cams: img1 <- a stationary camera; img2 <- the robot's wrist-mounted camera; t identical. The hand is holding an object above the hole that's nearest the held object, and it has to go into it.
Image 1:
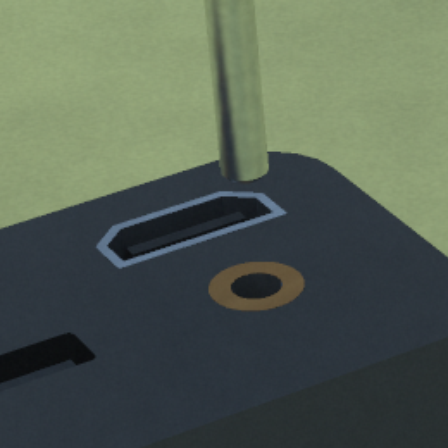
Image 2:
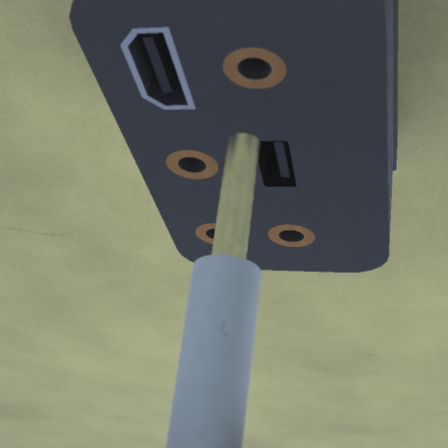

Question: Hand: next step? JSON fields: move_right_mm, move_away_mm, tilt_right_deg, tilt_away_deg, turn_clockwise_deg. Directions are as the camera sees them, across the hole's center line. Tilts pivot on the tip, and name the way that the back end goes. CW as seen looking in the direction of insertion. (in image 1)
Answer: {"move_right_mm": 0.1, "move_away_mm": -0.1, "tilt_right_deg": 0, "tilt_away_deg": 0, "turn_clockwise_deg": 0}
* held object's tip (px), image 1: (245, 175)
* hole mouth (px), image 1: (256, 286)
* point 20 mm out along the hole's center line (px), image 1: (237, 74)
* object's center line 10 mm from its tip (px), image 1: (235, 67)
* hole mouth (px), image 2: (254, 68)
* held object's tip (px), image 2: (244, 138)
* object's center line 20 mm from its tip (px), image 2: (225, 285)
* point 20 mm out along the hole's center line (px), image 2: (236, 204)
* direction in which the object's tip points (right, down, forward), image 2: [0.13, -0.90, 0.42]
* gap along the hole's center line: 10.6 mm
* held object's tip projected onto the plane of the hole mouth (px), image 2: (253, 68)
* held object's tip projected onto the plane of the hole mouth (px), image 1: (255, 285)
